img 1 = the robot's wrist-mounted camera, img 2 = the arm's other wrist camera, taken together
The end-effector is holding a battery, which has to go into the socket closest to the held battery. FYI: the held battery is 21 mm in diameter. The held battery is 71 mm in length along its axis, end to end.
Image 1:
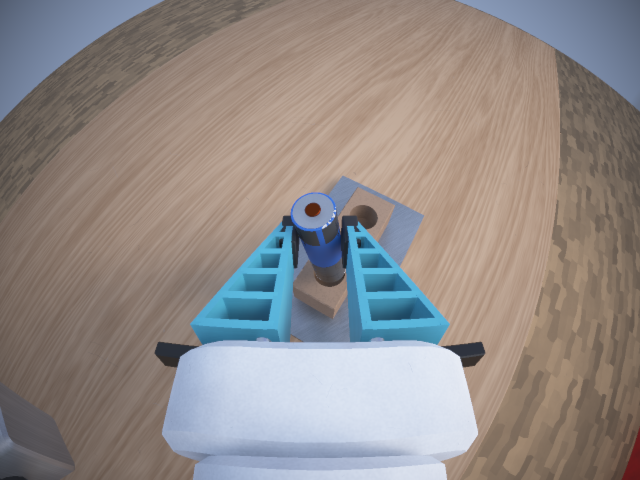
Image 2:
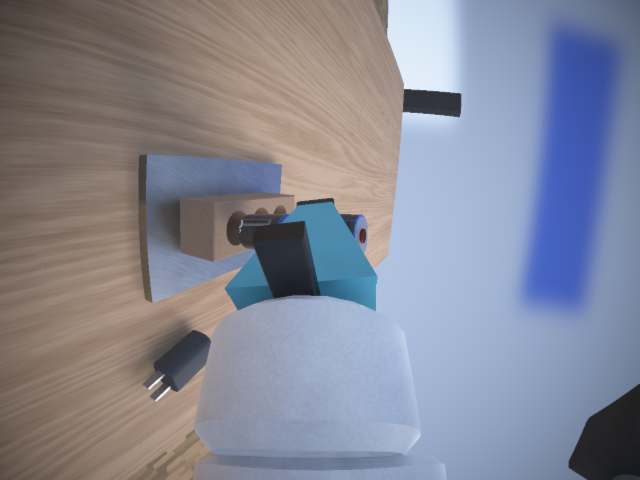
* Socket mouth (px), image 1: (329, 271)
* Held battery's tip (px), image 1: (330, 267)
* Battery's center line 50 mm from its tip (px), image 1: (319, 231)
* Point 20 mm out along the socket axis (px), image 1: (330, 260)
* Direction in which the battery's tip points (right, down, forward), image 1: [0.14, 0.45, 0.88]
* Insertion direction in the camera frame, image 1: [0.00, 0.45, 0.89]
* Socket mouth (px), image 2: (237, 228)
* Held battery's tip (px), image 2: (249, 231)
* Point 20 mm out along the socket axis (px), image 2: (264, 232)
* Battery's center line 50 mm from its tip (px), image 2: (324, 234)
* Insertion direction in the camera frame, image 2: [-0.92, -0.15, 0.36]
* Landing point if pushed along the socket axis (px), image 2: (237, 229)
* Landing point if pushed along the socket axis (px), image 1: (329, 273)
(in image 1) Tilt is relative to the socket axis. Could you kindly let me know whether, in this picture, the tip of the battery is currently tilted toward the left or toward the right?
The tip is tilted toward the right.
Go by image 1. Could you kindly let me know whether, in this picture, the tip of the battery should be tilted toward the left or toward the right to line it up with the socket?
The tip should be tilted toward the left.
